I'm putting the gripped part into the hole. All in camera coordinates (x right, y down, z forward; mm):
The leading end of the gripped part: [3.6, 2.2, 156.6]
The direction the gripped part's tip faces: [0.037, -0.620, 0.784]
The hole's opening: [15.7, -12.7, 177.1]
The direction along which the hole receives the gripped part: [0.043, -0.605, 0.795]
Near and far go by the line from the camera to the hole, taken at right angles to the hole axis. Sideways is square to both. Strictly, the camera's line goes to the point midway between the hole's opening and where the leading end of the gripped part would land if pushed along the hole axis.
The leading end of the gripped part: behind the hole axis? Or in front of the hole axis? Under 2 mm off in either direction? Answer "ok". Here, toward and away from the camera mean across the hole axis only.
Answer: ok
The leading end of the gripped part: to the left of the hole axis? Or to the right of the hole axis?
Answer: left
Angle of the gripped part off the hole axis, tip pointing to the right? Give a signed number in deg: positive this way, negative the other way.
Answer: 0
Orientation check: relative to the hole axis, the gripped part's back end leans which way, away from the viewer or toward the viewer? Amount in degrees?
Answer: 1 deg away
